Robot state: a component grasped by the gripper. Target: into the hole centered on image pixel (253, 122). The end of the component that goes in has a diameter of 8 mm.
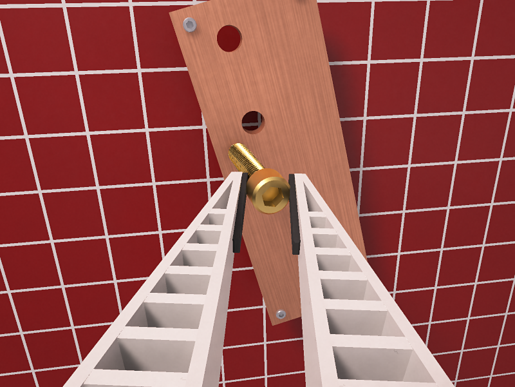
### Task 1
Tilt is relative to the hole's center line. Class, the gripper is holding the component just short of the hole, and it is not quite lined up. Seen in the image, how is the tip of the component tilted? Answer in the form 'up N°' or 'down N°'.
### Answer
up 4°
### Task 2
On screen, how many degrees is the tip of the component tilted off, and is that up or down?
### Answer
4°, up
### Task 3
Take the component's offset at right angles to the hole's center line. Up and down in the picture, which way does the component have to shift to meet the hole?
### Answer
Up
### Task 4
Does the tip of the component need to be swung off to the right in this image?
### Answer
Yes.
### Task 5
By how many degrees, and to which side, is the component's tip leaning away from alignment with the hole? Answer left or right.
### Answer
10 degrees, left
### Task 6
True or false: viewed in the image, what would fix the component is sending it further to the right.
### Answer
True
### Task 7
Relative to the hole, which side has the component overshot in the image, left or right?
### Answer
Left
